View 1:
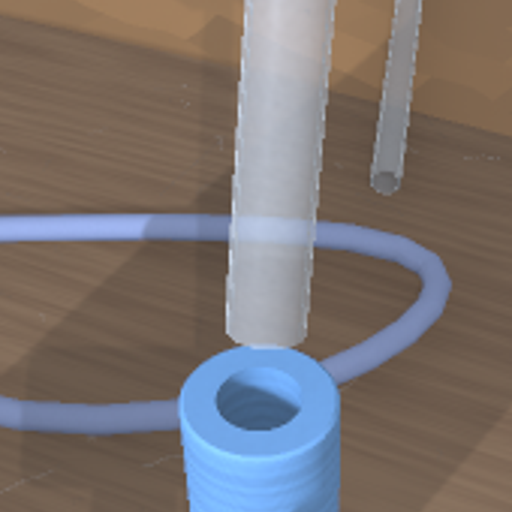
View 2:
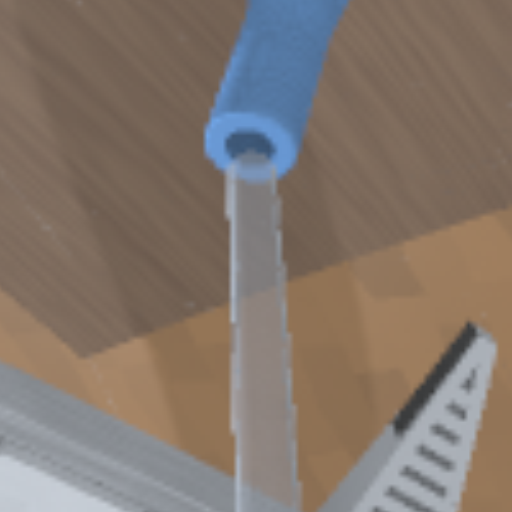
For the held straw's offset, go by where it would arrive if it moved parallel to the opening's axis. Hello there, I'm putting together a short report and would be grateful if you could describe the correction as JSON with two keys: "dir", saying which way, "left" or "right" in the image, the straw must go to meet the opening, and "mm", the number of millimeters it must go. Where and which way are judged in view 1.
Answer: {"dir": "left", "mm": 1}

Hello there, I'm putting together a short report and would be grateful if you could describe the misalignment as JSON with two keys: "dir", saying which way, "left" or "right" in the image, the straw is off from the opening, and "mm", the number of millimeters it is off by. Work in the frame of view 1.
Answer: {"dir": "right", "mm": 1}

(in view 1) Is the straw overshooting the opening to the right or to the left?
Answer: right

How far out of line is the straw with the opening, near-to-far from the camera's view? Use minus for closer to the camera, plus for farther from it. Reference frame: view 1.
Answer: +2 mm

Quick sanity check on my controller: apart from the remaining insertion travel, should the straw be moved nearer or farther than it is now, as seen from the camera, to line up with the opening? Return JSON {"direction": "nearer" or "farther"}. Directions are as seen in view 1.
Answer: {"direction": "nearer"}

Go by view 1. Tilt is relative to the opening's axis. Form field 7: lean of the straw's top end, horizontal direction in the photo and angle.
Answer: Right, 6°

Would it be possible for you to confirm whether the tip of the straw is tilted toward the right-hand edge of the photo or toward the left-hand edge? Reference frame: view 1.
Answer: It is tilted toward the left-hand edge.

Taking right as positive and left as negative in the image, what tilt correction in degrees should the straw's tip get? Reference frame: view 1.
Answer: 6°

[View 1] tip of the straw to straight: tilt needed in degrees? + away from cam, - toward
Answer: +17°

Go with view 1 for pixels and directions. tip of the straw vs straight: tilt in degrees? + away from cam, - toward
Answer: -17°

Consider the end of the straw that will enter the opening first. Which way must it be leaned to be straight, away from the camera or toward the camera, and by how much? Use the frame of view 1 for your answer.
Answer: Away from the camera, 17°
